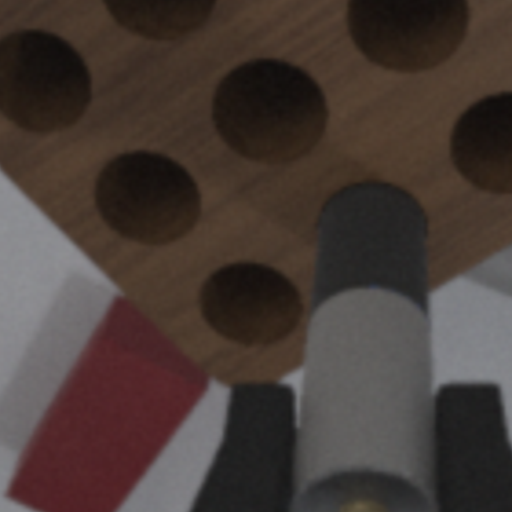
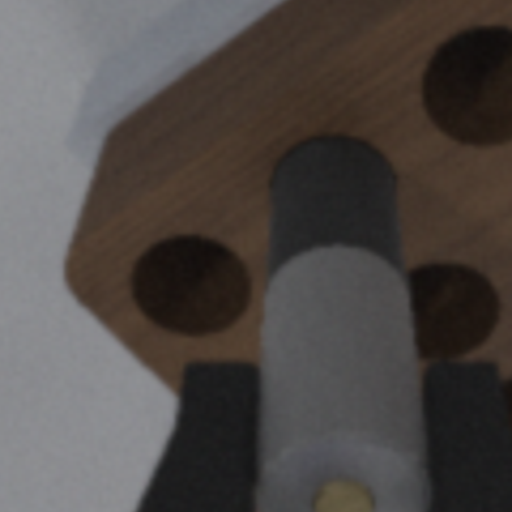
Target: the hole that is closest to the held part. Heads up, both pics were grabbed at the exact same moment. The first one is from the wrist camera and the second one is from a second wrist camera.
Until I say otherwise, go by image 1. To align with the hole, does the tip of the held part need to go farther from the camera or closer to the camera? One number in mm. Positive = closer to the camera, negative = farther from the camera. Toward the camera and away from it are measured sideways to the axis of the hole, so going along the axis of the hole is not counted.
0
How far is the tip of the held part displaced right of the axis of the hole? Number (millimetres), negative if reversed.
0
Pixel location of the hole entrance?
(372,229)
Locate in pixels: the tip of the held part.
(372,229)
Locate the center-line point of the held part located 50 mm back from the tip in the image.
(366,432)
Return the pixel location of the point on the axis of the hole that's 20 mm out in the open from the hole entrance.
(370,298)
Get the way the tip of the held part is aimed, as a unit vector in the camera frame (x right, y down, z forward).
[0.02, -0.47, 0.88]
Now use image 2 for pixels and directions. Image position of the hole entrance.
(333,191)
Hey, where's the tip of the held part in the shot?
(333,192)
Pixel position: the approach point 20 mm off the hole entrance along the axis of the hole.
(335,264)
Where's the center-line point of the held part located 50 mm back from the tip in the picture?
(340,408)
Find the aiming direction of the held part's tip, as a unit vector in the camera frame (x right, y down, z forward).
[-0.02, -0.41, 0.91]
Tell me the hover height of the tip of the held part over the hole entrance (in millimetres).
0 mm
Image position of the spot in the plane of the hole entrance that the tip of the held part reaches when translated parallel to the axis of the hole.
(333,192)
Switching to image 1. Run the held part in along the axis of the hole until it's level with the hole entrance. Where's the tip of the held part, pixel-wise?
(372,229)
